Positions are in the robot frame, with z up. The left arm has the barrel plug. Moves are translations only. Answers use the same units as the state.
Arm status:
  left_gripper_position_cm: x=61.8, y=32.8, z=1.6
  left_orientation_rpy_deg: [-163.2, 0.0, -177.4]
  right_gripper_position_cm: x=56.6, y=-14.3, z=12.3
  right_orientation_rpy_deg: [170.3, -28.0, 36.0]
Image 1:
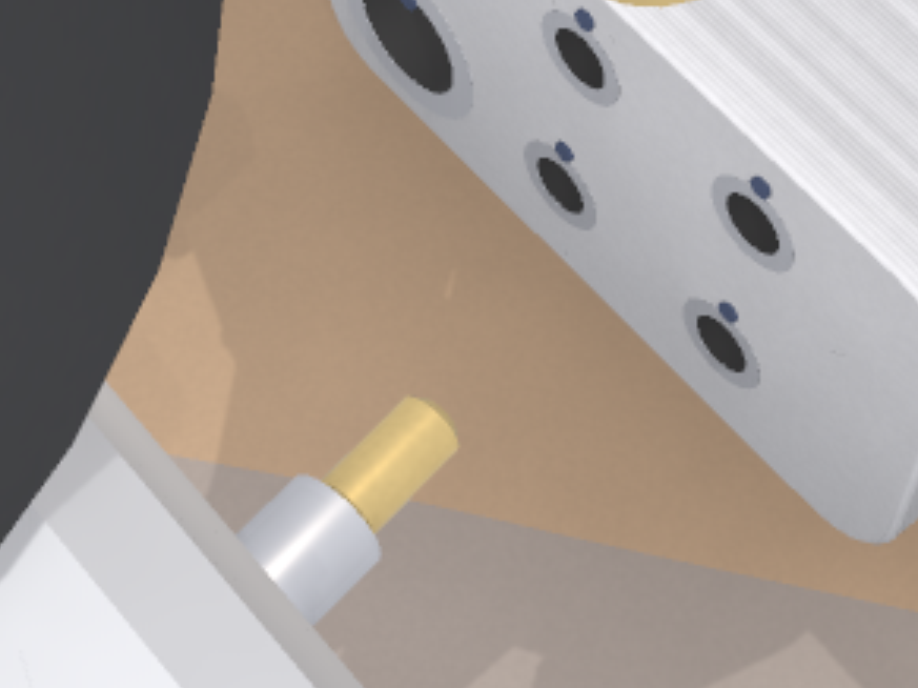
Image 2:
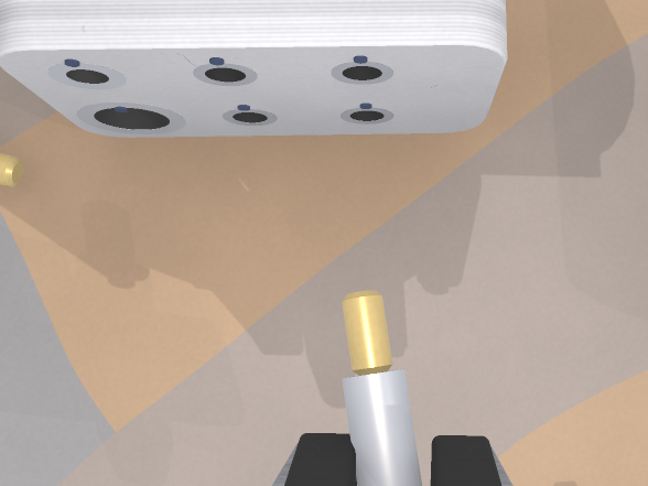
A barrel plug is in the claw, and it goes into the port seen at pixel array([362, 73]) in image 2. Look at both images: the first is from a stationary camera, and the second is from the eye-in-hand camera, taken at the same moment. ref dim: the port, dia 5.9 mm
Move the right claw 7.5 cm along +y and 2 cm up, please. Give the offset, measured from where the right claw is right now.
x=0.0, y=7.5, z=2.0
